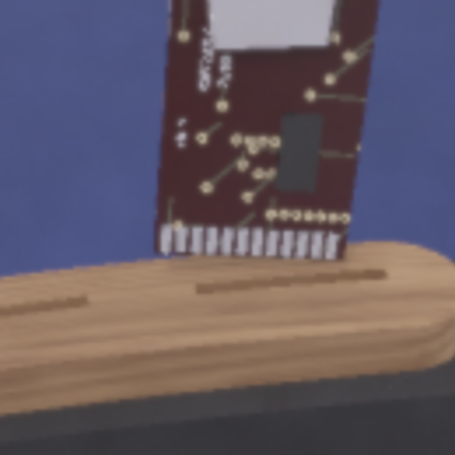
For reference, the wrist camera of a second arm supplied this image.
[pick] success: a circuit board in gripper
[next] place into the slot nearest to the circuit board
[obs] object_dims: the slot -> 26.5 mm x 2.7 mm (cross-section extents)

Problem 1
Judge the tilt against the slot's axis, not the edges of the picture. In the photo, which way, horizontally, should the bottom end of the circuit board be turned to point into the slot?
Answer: Right
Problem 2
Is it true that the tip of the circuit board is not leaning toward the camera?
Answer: No
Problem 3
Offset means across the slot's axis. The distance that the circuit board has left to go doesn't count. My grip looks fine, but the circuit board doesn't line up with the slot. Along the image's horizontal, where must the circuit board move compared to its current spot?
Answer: To the right of it.
